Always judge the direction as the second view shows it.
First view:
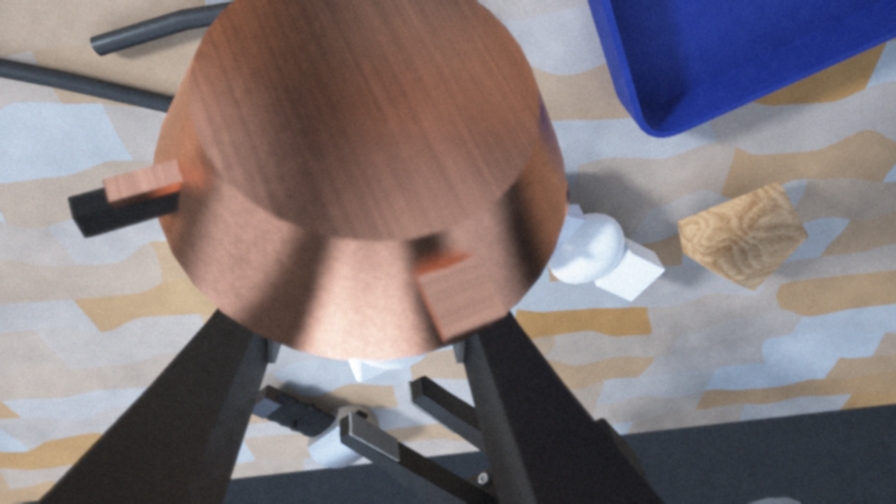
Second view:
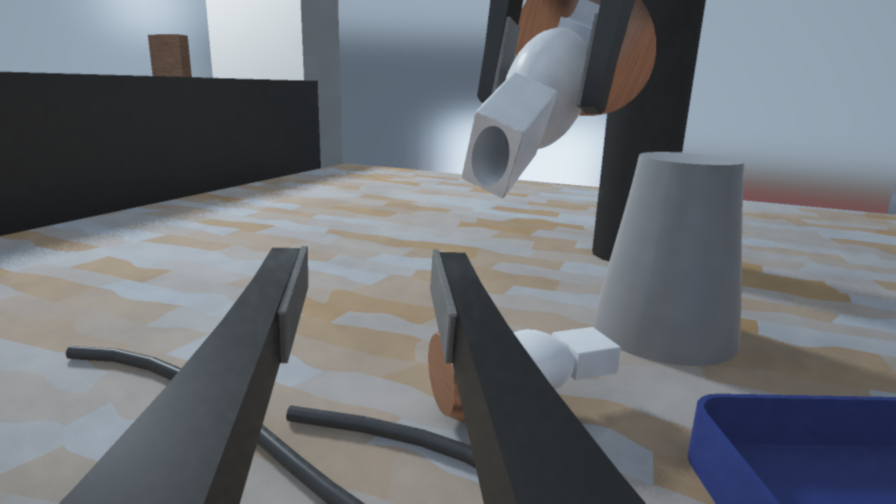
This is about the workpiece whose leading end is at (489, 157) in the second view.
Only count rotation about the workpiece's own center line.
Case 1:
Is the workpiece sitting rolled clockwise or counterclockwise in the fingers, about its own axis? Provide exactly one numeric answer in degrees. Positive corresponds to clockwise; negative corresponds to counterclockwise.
23
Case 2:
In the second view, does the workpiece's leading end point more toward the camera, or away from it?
toward
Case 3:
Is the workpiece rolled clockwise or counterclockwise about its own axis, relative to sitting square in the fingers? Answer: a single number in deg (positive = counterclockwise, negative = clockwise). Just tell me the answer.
-23
